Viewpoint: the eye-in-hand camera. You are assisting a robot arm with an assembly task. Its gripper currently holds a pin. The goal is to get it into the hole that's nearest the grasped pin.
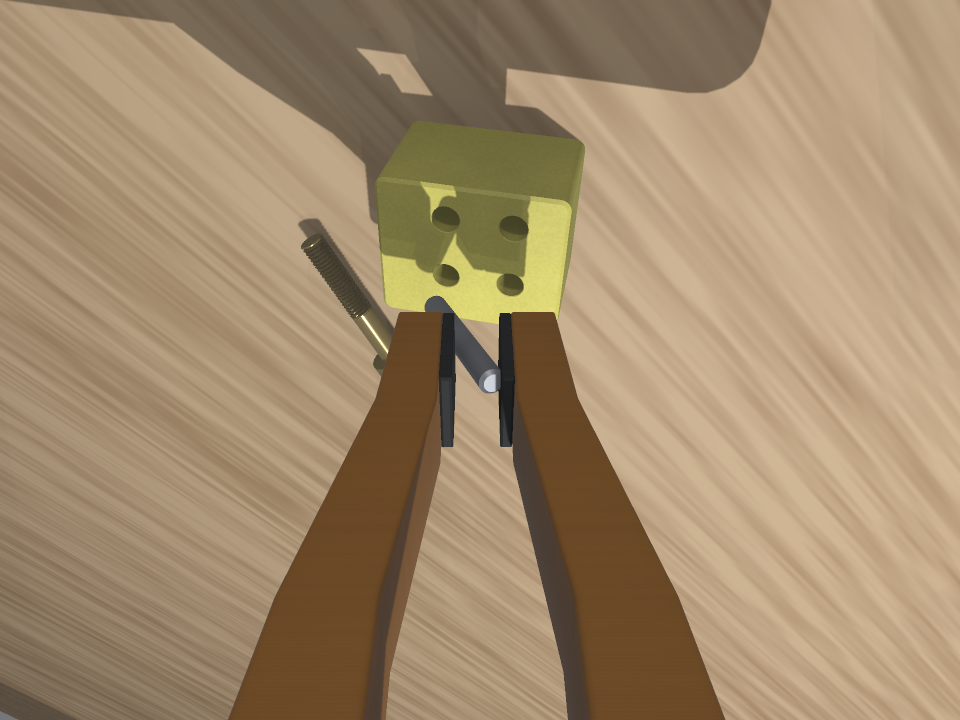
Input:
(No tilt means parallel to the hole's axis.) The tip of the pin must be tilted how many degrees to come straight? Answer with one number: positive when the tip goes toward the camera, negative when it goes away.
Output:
+26°
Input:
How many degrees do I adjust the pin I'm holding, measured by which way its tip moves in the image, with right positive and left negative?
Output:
24°
